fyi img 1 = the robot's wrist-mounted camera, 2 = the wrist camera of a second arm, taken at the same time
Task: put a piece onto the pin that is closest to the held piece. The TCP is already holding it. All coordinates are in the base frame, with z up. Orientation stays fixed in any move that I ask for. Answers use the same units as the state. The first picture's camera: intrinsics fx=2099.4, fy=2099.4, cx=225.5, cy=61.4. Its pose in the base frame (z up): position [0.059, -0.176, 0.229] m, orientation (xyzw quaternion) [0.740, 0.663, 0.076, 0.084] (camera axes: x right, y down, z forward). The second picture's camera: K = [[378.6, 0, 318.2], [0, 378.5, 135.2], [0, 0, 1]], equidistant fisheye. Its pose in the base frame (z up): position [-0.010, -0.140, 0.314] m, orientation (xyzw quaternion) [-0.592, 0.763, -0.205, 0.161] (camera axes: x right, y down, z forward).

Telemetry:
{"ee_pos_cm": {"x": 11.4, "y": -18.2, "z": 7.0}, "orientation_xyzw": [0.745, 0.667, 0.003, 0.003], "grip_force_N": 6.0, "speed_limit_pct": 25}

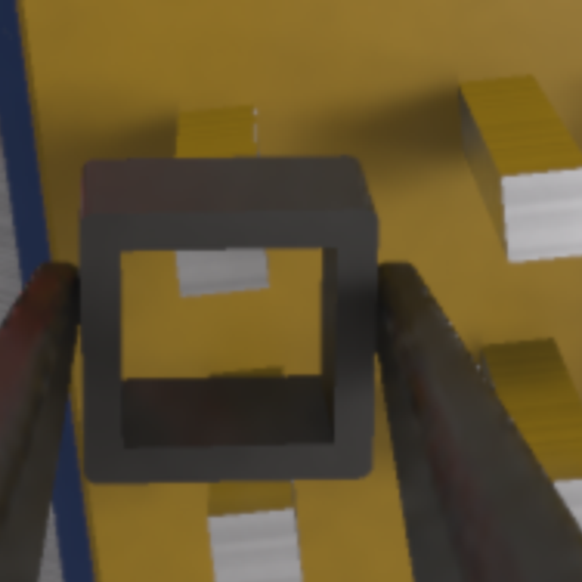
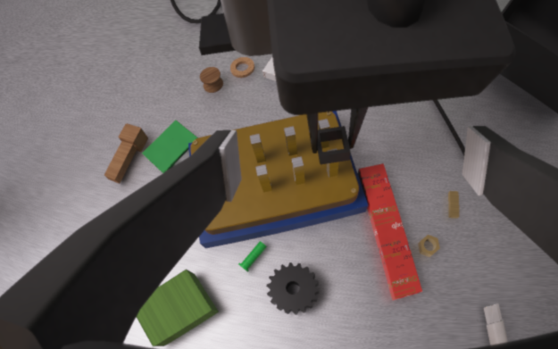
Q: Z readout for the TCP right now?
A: 7.0
